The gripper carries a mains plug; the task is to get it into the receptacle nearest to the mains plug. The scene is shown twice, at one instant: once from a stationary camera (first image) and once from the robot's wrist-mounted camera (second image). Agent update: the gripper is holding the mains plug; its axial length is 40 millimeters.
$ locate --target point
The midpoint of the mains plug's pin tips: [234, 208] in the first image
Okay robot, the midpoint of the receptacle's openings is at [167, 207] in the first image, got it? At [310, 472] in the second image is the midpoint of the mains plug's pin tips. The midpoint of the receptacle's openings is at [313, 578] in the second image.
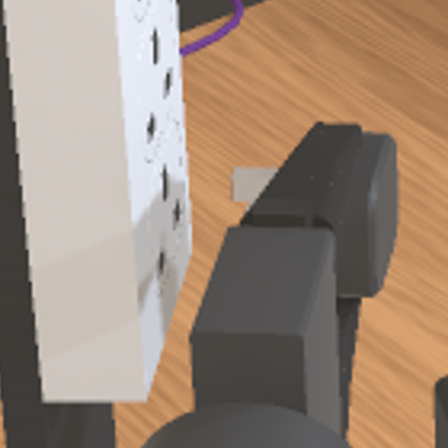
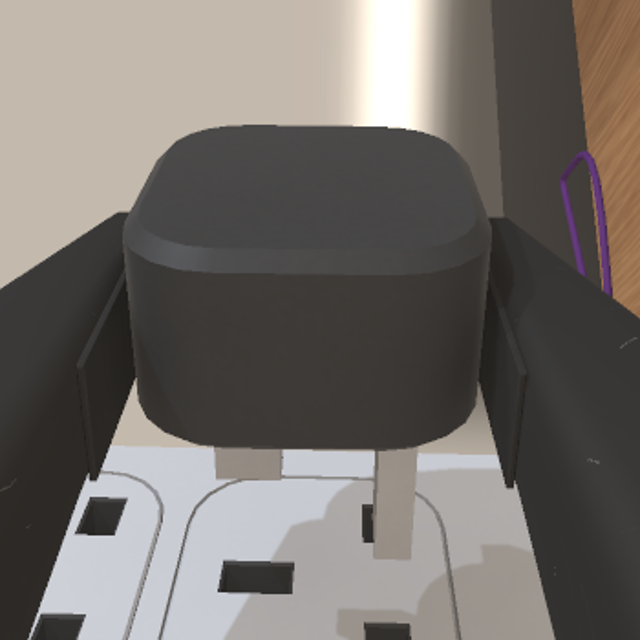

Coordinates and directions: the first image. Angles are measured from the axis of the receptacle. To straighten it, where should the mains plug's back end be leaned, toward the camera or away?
It should be leaned away from the camera.

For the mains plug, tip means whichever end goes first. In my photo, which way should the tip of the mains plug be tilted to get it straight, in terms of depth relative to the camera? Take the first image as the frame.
Toward the camera

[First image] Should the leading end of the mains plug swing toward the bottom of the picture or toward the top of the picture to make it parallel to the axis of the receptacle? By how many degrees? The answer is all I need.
2 degrees down

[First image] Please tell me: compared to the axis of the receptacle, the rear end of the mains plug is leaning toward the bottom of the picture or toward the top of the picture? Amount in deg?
2 degrees down

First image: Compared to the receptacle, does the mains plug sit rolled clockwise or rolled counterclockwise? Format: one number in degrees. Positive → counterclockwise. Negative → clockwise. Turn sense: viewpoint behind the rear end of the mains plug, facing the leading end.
1

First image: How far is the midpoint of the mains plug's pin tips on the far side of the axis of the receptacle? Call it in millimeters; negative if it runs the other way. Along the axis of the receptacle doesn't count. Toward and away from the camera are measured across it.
-1

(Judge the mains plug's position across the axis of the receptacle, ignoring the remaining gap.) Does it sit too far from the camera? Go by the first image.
No.
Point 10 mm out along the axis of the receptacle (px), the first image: [206, 207]
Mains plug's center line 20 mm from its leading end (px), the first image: [311, 211]
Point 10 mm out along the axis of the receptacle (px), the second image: [313, 517]
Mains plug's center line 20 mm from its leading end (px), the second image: [310, 336]
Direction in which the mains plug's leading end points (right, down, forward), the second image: [-0.01, 0.91, 0.41]
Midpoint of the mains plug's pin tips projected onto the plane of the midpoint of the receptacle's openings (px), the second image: [309, 583]
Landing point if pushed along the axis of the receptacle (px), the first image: [166, 207]

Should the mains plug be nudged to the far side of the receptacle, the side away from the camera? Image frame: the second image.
Yes

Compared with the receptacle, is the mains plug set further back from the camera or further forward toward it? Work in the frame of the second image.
Further forward
